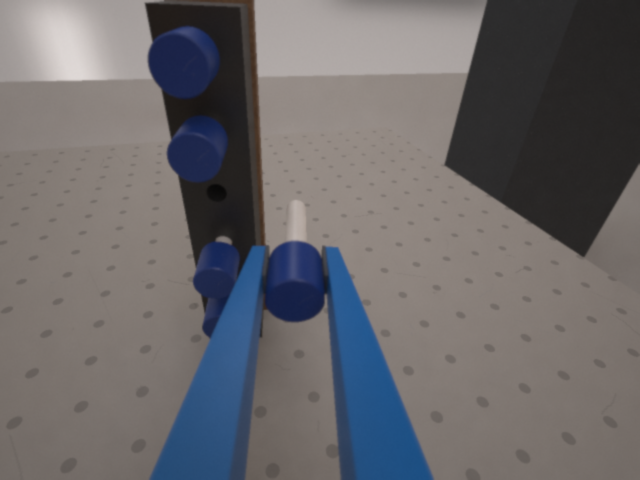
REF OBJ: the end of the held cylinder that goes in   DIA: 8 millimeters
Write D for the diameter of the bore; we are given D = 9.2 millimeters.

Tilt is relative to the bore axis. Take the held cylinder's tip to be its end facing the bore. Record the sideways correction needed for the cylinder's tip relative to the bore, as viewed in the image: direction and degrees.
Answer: Left, 2.2°
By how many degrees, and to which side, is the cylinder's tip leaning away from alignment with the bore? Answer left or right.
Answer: 2.2 degrees, right
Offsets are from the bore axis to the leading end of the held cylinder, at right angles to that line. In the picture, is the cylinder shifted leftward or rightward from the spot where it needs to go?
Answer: It's shifted rightward.
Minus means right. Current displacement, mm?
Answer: -35.3 mm
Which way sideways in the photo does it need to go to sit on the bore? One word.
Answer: left
